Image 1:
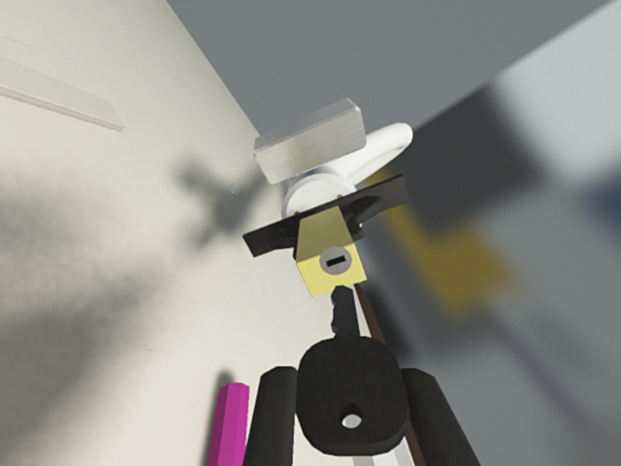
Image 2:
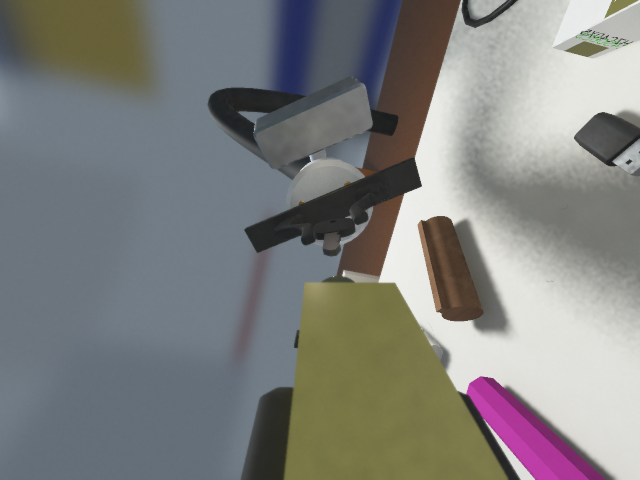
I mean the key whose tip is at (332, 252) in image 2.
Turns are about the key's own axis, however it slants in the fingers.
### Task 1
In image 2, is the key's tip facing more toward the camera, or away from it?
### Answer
toward

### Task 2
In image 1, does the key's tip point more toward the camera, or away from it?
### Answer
away

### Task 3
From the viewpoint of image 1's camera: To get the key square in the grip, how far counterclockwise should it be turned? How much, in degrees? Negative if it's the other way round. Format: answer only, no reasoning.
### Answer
-13
